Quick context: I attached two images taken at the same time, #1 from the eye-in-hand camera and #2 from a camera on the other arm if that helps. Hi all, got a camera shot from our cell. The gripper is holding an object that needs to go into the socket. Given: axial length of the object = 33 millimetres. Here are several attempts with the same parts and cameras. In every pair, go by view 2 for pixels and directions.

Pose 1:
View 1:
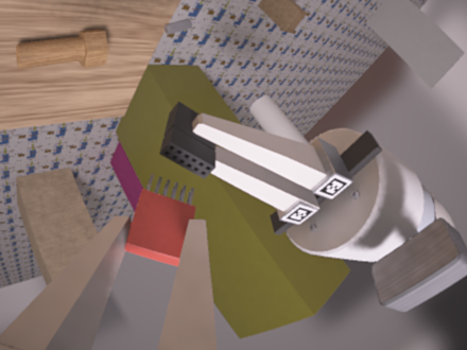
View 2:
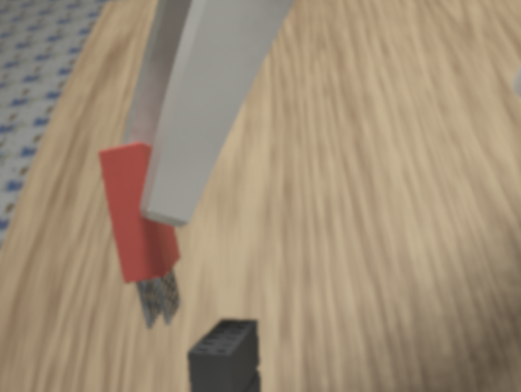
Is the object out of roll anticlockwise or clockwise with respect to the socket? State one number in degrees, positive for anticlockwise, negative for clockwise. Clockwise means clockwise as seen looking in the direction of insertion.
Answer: 15
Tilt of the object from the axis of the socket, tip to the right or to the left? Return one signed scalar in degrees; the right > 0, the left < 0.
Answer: 10
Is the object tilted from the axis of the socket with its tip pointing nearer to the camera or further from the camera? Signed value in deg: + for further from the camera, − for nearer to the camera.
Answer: -4
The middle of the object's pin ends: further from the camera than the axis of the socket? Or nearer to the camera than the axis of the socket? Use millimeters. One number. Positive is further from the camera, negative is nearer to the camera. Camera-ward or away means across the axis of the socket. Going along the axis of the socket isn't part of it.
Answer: 4

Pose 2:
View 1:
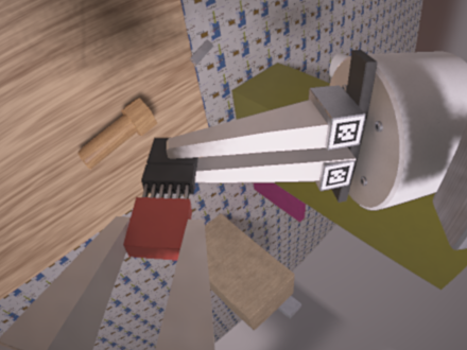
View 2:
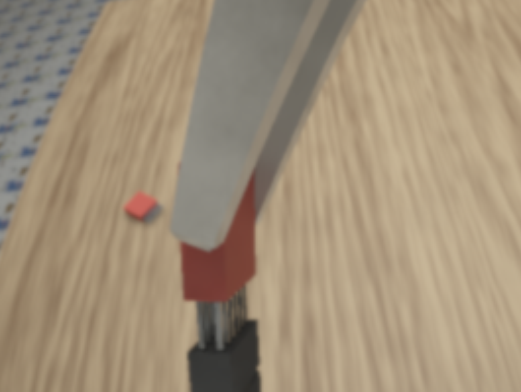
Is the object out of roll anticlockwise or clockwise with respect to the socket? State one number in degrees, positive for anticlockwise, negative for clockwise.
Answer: 0
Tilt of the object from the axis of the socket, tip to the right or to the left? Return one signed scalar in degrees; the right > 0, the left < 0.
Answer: 0
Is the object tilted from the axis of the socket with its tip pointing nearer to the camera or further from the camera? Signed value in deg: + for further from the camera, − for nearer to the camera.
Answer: 0
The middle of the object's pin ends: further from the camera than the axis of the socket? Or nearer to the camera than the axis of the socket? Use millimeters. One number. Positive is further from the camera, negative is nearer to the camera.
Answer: 0

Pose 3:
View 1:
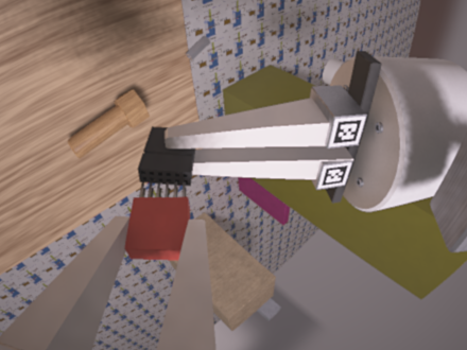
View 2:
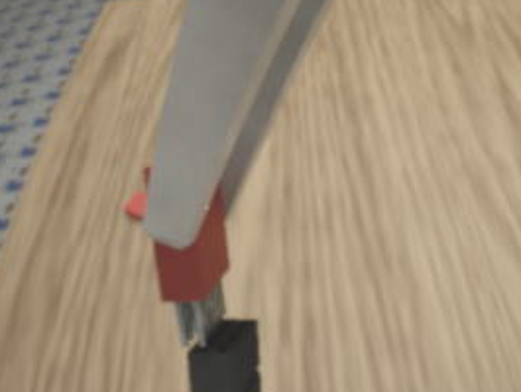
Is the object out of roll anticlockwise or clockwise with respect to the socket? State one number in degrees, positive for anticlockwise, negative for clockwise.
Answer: 4
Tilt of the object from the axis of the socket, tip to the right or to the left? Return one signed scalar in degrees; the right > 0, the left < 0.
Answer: 5
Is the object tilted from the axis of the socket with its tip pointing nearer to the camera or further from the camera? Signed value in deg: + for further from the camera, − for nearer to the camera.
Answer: 2
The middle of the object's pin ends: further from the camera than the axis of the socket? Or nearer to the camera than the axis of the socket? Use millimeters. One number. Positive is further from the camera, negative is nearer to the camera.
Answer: 2

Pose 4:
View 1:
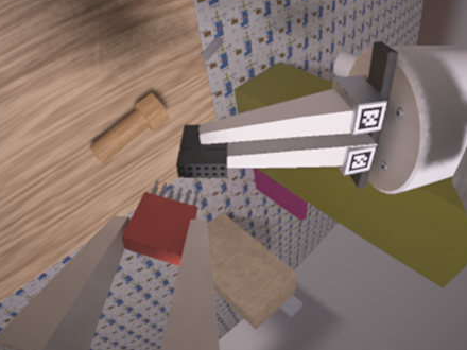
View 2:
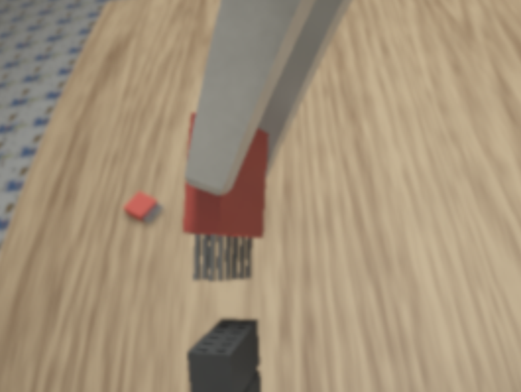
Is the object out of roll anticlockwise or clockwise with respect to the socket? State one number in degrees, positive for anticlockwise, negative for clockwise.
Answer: -10
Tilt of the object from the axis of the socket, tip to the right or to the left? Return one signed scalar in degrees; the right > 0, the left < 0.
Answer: -4
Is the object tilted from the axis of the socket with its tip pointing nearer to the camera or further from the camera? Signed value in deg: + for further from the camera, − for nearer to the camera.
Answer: -9
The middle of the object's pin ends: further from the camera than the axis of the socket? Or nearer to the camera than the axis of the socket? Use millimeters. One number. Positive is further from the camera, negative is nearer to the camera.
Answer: 11

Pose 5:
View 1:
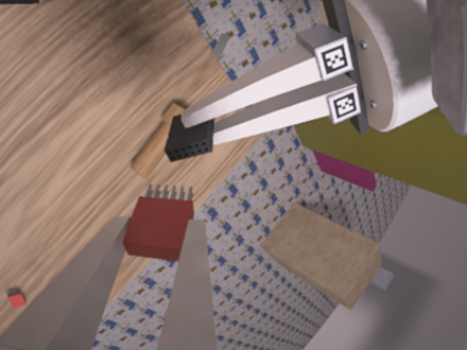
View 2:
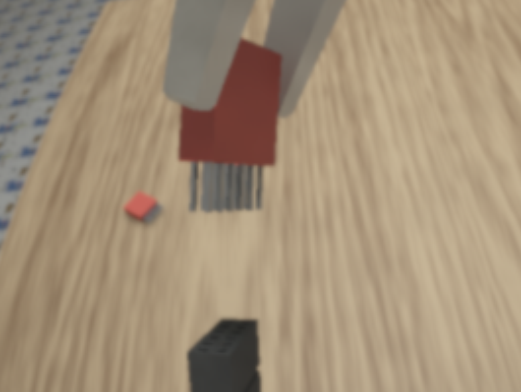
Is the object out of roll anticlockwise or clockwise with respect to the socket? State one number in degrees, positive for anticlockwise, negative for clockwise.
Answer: -18
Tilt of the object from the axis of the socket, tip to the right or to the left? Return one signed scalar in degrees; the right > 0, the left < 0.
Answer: -3
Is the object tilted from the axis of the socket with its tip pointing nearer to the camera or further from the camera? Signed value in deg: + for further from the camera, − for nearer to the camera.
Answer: -2
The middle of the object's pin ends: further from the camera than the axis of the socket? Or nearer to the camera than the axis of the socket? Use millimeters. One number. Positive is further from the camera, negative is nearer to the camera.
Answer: 5
